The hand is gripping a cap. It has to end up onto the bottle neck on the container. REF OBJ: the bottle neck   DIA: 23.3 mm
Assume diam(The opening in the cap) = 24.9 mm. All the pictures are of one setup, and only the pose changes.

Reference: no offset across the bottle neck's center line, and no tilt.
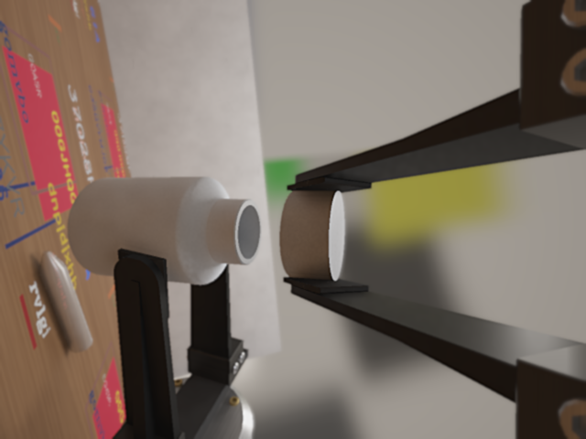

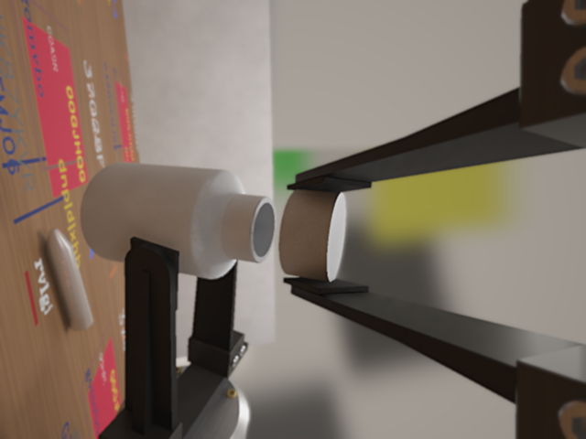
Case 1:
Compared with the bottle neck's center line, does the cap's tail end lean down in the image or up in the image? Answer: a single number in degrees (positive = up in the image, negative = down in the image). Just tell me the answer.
0

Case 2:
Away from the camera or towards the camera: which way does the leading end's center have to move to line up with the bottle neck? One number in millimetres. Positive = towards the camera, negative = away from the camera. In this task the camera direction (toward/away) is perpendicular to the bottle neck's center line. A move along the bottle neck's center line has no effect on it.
0.5

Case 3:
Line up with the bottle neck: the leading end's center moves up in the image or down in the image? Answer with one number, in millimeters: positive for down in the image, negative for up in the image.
0.6

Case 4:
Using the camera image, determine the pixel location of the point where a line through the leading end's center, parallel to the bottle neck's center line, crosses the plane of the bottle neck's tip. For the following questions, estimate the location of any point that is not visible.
(265, 228)

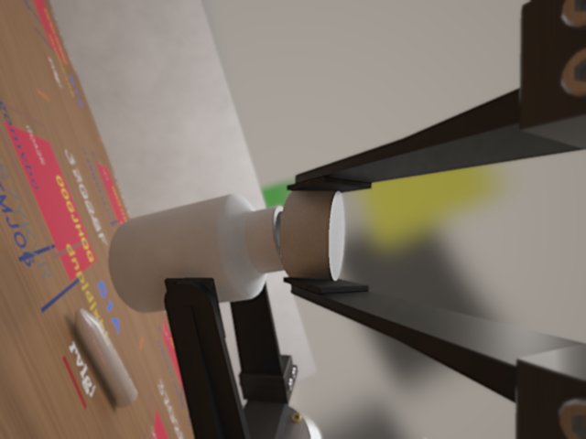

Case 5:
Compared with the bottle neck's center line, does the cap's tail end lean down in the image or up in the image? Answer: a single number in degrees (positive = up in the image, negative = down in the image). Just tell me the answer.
-13

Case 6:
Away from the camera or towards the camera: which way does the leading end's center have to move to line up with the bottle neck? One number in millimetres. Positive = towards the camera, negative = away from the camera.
-5.6

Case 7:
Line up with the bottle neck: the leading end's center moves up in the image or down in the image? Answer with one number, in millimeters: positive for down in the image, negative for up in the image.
0.7

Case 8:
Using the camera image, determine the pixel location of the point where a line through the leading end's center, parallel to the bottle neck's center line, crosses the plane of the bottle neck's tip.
(280, 236)

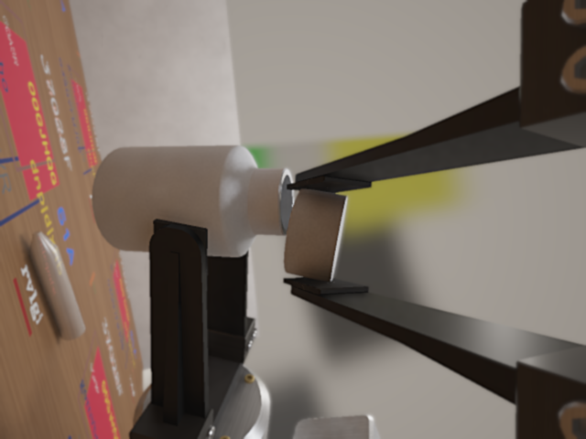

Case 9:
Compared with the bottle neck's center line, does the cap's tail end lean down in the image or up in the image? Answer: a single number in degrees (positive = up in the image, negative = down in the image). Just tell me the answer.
-9

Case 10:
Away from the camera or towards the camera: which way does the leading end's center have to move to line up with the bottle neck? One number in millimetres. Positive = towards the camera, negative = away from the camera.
-2.5

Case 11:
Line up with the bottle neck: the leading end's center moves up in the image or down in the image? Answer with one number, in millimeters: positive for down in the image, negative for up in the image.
-9.5

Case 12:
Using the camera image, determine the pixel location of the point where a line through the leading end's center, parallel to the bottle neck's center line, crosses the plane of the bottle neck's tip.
(284, 230)

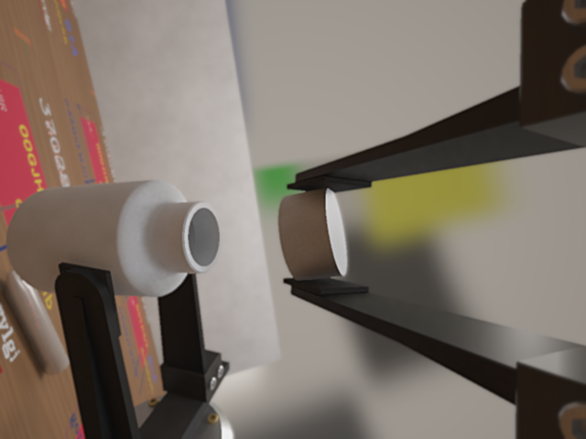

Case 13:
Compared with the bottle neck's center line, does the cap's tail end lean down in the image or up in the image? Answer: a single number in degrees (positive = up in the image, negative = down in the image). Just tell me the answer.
8

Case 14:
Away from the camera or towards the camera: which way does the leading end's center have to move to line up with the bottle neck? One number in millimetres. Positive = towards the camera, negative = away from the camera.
12.7

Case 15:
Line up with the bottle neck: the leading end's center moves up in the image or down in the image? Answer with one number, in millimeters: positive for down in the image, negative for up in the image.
-0.9

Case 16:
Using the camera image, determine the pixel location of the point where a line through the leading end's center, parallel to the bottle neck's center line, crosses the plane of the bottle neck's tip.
(224, 239)

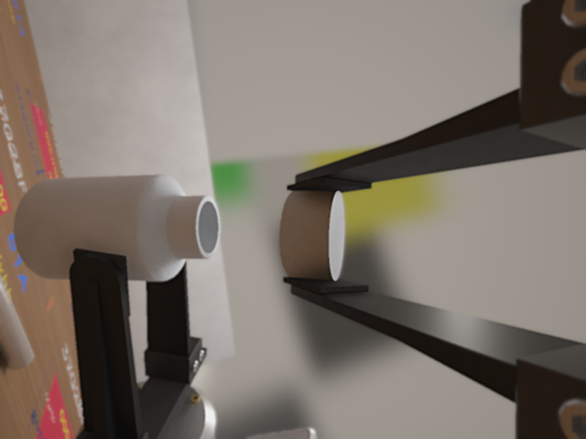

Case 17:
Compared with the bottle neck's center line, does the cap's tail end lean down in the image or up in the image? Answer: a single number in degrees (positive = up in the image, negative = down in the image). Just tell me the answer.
-2

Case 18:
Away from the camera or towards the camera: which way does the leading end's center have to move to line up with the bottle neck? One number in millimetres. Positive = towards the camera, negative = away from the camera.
-4.3

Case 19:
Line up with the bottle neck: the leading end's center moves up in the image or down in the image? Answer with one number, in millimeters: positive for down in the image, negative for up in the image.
-2.5

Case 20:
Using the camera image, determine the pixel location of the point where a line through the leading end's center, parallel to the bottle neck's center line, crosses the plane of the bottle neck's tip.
(204, 234)

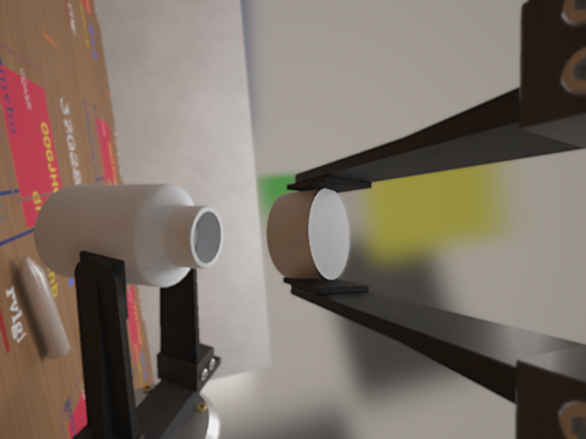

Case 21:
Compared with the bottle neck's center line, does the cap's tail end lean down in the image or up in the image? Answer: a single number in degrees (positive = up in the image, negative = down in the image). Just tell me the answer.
4

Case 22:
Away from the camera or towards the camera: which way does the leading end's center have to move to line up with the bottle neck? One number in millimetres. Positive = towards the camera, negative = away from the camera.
0.1

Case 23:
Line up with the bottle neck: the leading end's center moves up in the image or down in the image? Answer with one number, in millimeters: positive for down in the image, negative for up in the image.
1.9

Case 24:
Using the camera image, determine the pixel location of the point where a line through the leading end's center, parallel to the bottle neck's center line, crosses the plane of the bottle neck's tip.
(208, 232)

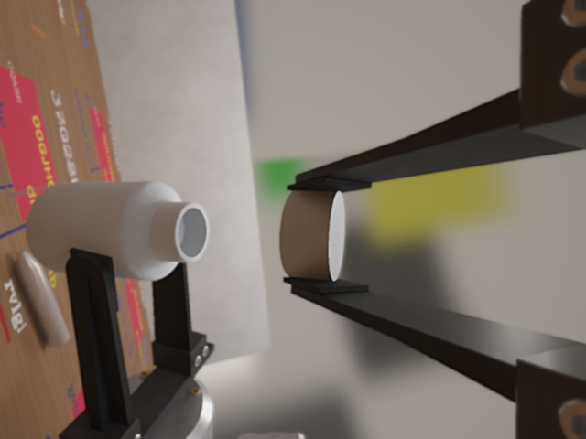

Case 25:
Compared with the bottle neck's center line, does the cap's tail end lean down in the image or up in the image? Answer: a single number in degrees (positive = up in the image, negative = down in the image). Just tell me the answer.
-1

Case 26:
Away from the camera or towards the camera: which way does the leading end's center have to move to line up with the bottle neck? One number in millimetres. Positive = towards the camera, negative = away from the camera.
-3.5

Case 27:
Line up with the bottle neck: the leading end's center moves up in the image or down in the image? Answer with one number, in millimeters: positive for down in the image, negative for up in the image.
1.2

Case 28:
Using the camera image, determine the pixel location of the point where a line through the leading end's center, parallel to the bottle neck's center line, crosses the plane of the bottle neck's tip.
(188, 229)
